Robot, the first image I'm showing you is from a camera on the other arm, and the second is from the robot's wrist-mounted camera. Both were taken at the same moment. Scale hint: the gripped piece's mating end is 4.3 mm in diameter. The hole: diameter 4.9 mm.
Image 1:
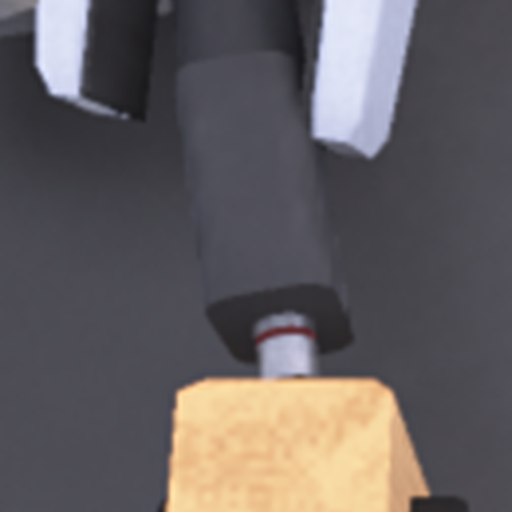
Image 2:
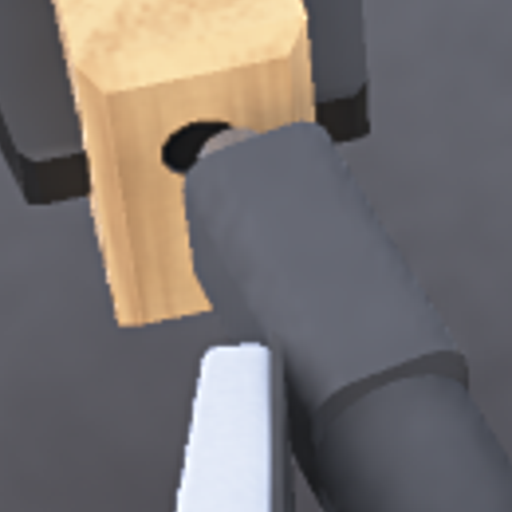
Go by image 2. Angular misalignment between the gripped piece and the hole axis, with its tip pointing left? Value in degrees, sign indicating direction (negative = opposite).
11
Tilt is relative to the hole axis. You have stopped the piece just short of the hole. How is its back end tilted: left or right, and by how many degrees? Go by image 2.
Right, 11°
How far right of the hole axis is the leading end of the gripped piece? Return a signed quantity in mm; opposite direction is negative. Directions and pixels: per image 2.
1.6
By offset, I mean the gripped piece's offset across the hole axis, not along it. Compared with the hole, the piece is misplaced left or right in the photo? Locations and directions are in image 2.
Right
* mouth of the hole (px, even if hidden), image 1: (314, 412)
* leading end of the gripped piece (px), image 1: (292, 386)
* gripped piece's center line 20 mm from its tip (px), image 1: (256, 148)
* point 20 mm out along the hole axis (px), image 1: (327, 172)
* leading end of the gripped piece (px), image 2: (229, 152)
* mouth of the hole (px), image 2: (201, 148)
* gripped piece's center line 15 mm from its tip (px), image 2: (328, 324)
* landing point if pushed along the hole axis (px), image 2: (223, 132)
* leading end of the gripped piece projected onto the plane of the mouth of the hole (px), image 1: (291, 408)
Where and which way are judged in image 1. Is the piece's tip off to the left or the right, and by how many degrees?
The right, 11°
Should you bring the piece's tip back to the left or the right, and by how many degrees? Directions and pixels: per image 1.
The left, 11°
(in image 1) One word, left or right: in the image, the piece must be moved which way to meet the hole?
right
